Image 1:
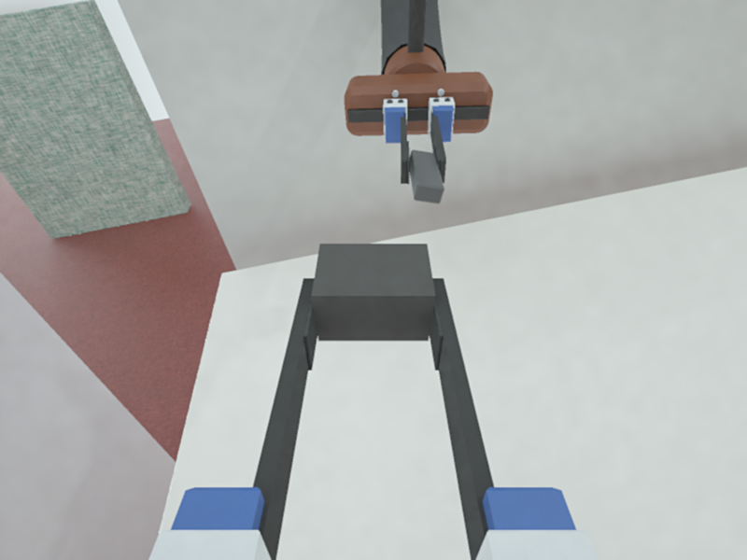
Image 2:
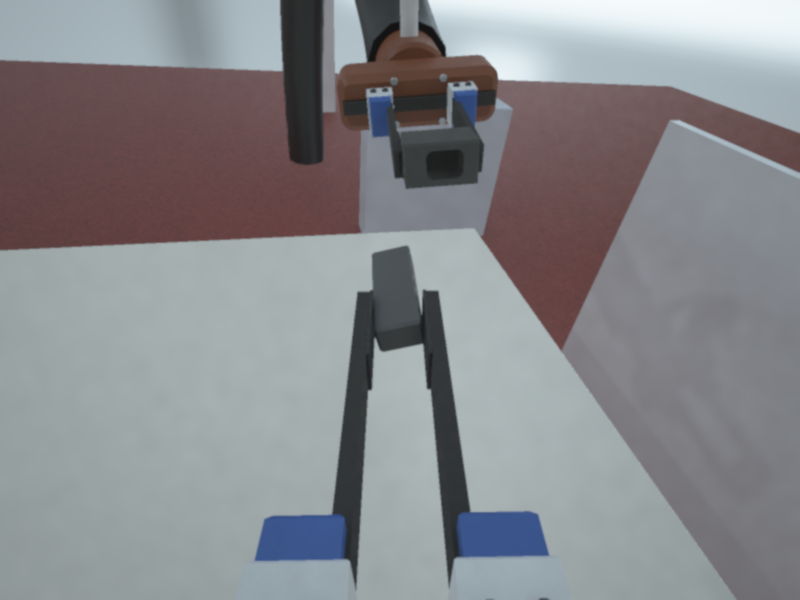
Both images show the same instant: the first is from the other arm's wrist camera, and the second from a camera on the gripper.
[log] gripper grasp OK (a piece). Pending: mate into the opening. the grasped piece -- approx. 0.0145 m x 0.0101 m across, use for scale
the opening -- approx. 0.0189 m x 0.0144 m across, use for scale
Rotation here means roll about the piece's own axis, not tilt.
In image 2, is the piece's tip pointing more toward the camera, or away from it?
Away
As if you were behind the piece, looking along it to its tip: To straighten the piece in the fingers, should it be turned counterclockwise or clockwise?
Clockwise
